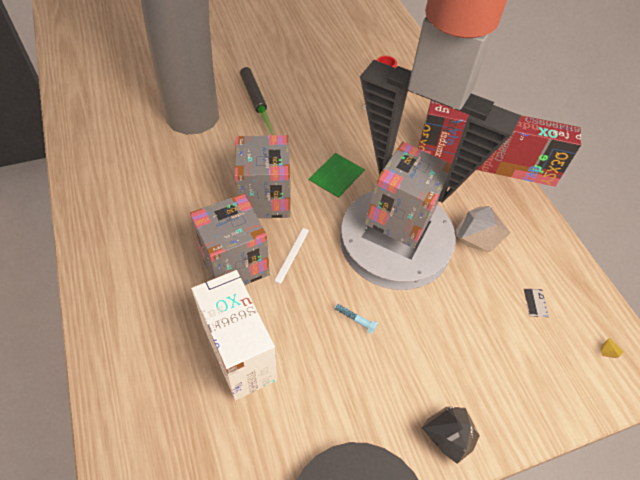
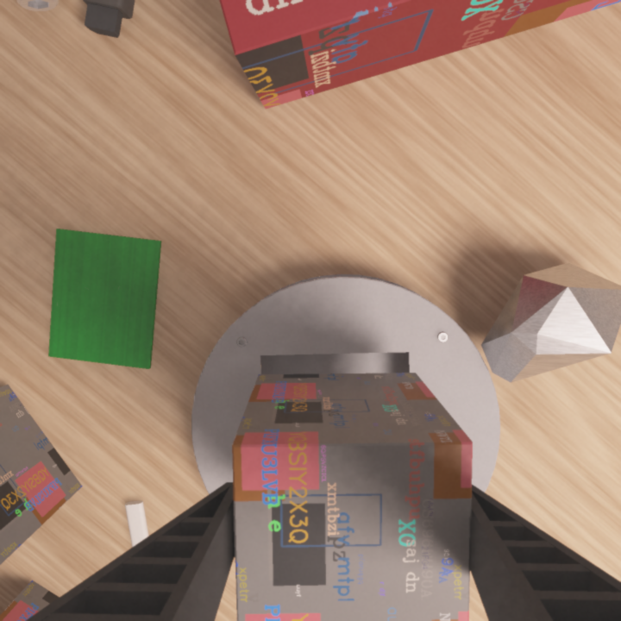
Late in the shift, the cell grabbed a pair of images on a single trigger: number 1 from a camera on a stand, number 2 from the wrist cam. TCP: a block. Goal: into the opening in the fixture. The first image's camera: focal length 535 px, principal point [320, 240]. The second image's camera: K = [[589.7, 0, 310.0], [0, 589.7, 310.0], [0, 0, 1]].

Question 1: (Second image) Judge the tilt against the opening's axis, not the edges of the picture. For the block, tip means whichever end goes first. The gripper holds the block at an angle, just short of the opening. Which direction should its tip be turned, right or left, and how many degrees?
Right, 3 degrees

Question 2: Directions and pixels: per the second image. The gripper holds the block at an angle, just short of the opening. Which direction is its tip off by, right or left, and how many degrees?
Left, 3 degrees

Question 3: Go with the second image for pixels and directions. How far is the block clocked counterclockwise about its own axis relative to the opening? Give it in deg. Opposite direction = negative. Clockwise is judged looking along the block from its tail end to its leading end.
-1

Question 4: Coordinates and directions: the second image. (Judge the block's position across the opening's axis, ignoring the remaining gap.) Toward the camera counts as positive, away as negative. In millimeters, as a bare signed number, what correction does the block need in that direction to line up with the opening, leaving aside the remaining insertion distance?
1.5

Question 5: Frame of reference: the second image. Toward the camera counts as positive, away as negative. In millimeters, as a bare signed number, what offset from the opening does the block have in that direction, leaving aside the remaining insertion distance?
-1.5

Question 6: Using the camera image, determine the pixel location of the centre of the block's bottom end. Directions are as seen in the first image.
[400, 217]

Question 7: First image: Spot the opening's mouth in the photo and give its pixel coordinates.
[396, 228]

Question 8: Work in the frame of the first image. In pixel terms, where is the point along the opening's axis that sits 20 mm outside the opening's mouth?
[399, 218]

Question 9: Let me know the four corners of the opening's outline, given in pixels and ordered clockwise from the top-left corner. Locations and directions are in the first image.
[383, 200], [431, 220], [411, 260], [360, 237]

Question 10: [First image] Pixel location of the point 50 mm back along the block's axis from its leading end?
[410, 188]

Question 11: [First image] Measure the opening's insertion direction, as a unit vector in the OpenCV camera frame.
[-0.04, 0.57, 0.82]

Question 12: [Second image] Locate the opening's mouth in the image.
[336, 426]

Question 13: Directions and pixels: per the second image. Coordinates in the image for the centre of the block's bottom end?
[337, 449]

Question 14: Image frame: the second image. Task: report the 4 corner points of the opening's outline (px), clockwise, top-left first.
[260, 355], [409, 352], [411, 495], [266, 497]

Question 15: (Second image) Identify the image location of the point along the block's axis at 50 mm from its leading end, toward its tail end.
[346, 509]

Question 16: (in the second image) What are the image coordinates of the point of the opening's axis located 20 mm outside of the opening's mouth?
[336, 442]

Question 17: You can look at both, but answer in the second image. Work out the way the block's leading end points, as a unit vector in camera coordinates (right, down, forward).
[0.00, -0.11, 0.99]

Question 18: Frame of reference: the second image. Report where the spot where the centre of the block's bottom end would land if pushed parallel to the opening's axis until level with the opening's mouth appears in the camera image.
[337, 429]

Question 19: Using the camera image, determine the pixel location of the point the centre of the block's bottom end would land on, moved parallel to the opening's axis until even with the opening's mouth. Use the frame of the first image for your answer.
[396, 230]

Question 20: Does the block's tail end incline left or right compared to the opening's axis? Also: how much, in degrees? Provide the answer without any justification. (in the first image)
Right, 3°

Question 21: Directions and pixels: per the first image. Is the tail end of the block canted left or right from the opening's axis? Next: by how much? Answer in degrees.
Right, 3°
